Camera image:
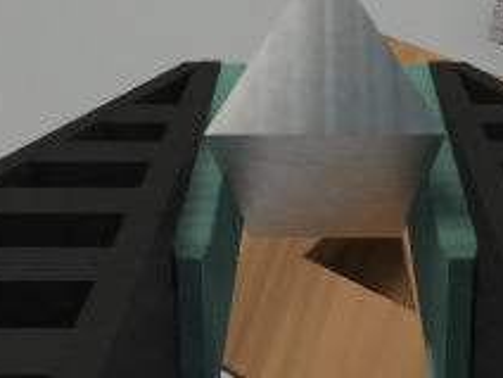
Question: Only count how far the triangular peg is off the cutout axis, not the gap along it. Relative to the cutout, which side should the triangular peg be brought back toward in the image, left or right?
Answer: Right

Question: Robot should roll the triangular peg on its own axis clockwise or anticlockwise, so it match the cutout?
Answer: clockwise

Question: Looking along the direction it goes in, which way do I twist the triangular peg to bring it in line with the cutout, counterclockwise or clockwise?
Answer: Twist it 23° clockwise.

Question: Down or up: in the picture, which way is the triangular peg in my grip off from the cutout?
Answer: down

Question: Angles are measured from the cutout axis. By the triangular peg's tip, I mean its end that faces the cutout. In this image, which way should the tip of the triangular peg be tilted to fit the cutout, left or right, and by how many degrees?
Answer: Right, 5 degrees

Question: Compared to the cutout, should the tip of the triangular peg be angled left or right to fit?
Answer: Right.

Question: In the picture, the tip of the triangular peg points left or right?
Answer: left
